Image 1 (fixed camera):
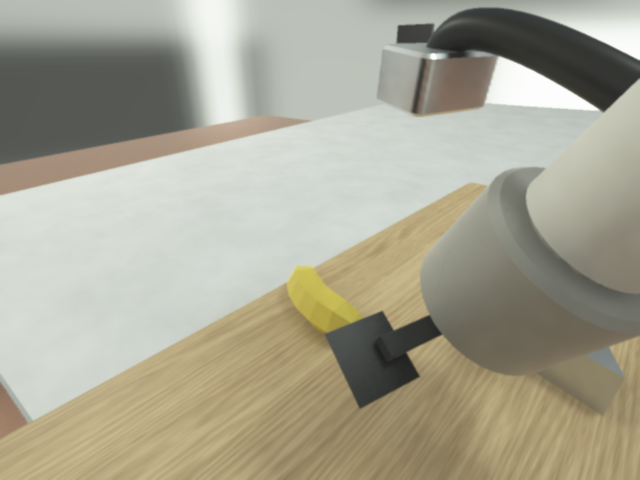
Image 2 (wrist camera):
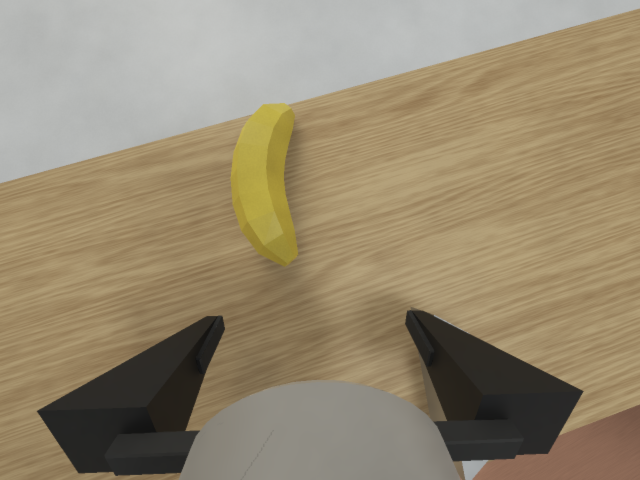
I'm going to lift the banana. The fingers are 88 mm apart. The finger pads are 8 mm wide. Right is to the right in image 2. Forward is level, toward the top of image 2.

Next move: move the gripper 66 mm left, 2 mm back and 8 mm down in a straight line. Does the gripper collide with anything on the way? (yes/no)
no
